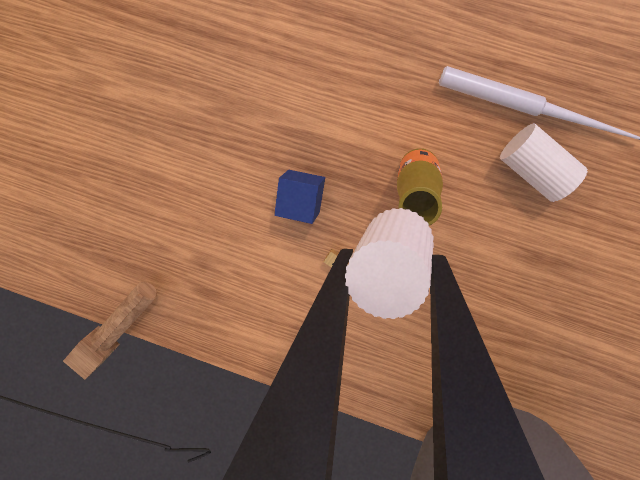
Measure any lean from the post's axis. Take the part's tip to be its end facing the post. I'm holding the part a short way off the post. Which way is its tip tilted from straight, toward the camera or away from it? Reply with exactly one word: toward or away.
away
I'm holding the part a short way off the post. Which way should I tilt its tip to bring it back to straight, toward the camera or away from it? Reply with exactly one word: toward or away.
toward
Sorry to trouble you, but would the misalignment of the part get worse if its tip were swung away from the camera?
Yes
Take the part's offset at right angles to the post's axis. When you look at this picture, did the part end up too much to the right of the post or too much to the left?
left
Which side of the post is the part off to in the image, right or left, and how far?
Left, 6.7 mm
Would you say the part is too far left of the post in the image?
Yes
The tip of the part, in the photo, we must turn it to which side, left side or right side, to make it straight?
left
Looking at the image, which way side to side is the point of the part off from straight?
Right
